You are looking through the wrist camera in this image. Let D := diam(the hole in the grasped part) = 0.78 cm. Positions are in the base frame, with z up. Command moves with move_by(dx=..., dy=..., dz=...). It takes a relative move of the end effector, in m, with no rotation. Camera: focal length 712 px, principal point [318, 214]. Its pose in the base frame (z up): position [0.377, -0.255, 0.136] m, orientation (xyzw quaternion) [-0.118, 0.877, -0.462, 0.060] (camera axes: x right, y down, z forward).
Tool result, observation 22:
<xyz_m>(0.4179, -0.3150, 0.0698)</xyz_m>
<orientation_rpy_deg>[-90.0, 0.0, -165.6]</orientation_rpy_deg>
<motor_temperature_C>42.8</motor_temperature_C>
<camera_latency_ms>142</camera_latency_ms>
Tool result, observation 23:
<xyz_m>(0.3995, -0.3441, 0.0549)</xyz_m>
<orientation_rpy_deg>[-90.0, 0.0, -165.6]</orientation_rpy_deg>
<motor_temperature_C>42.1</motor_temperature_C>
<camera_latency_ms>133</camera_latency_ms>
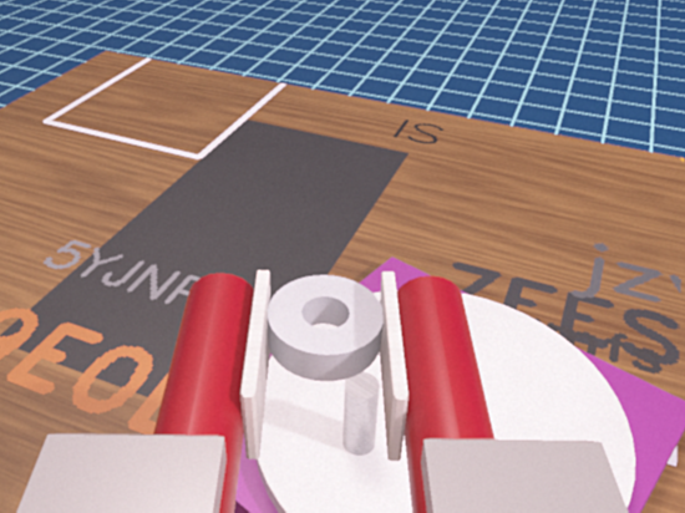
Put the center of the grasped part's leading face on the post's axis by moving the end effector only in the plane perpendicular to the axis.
move_by(dx=-0.0044, dy=-0.0132, dz=0.0000)

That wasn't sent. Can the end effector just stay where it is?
move_by(dx=0.0000, dy=0.0000, dz=0.0000)

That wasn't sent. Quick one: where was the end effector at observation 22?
(0.4179, -0.3150, 0.0698)
